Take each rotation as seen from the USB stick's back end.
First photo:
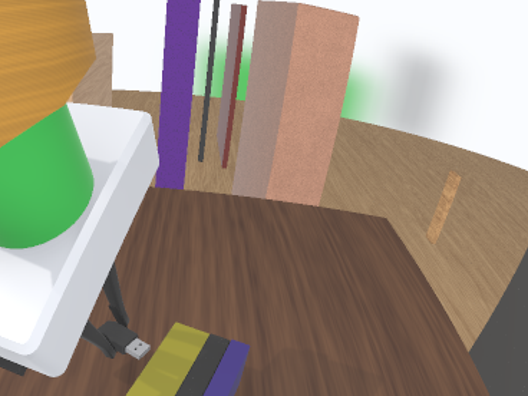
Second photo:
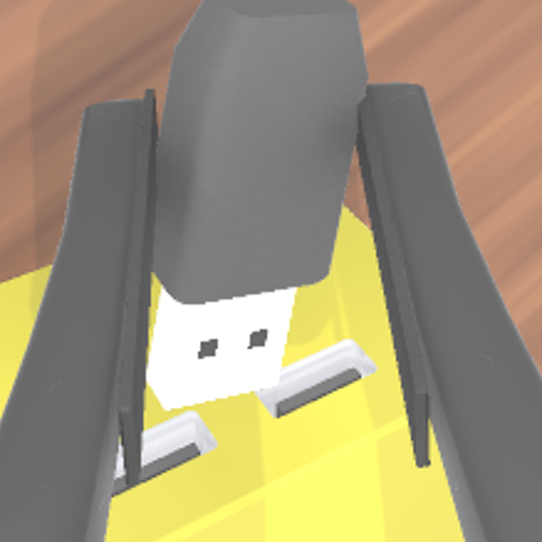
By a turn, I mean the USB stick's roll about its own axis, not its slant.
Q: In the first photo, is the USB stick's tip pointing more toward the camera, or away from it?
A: toward
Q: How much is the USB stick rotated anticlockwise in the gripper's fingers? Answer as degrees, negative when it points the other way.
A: 28.0
